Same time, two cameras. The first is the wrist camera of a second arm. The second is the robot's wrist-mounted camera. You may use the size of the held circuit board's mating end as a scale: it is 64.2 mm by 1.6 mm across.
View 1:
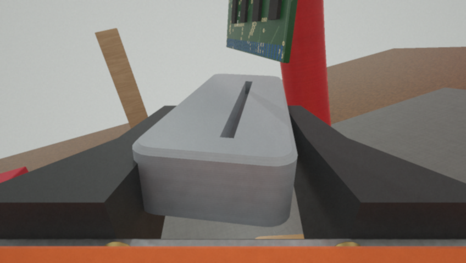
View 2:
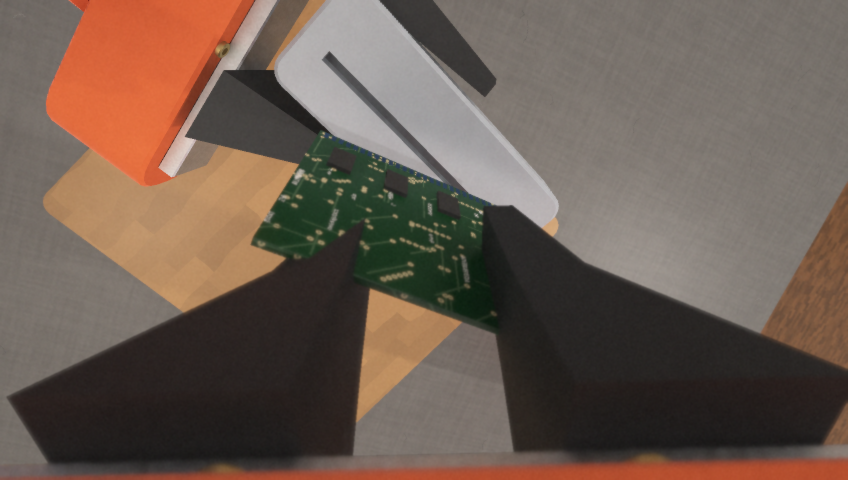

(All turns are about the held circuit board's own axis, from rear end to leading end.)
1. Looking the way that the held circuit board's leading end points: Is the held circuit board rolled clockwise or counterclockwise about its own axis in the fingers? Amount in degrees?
clockwise, 26.3°
